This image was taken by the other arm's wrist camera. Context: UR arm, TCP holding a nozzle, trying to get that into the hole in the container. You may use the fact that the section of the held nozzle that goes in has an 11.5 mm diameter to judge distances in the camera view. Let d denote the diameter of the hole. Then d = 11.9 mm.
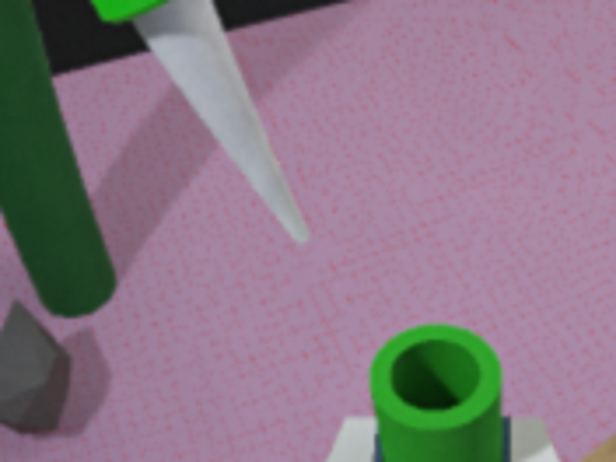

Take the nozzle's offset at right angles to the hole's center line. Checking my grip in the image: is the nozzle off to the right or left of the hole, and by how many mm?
Left, 15.2 mm
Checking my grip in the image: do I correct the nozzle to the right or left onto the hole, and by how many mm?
Right, 15.2 mm
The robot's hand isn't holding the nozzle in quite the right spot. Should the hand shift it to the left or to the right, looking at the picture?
It should shift it to the right.
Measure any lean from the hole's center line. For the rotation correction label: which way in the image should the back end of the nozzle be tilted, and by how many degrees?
Right, 18.4°
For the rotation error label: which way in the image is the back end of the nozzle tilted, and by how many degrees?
Left, 18.4°
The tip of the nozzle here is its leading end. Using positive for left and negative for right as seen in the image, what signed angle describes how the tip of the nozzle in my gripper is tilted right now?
-18.4°
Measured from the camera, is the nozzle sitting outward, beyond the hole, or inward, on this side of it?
Outward
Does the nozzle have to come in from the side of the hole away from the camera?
Yes
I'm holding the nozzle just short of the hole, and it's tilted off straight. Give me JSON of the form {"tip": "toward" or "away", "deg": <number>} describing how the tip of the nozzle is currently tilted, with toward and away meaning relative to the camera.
{"tip": "toward", "deg": 12.7}
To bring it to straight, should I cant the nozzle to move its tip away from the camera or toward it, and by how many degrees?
Tip away from the camera, 12.7°
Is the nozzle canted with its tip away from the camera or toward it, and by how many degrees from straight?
Tip toward the camera, 12.7°
